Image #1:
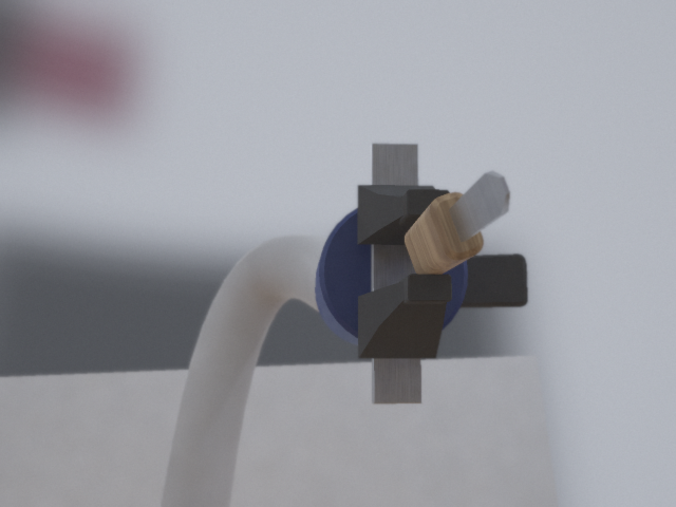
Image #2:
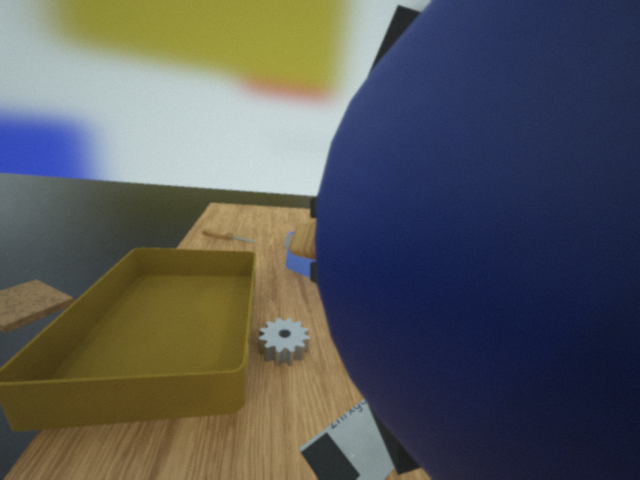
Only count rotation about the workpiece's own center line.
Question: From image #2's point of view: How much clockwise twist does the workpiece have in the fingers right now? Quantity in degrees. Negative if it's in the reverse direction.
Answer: 19.7
